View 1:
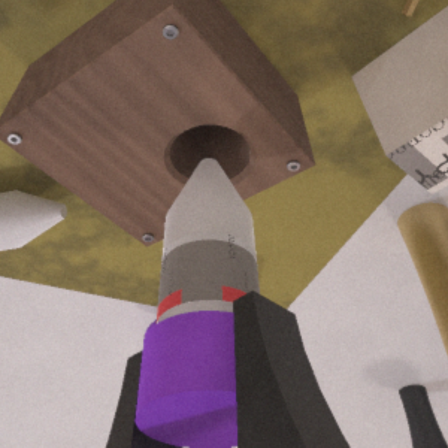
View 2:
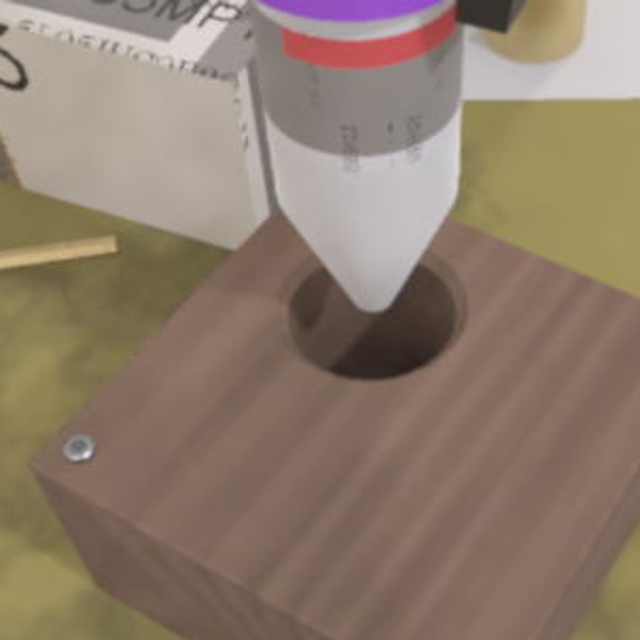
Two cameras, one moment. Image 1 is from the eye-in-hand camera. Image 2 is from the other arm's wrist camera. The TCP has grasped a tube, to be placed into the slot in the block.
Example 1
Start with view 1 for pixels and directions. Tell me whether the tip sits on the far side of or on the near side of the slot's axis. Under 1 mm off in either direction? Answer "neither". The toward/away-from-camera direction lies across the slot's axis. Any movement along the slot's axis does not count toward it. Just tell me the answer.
neither
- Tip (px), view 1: (208, 165)
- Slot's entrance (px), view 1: (210, 159)
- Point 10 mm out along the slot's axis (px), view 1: (210, 182)
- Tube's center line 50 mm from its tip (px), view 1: (209, 319)
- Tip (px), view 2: (373, 296)
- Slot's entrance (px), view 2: (371, 306)
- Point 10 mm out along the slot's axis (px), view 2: (369, 259)
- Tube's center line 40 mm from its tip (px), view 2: (360, 67)
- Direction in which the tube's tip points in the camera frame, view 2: [0.00, 0.53, 0.85]
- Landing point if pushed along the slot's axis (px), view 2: (373, 307)
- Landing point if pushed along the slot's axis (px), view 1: (208, 159)

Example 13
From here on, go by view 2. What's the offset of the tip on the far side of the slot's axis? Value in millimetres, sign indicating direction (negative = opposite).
-0.3
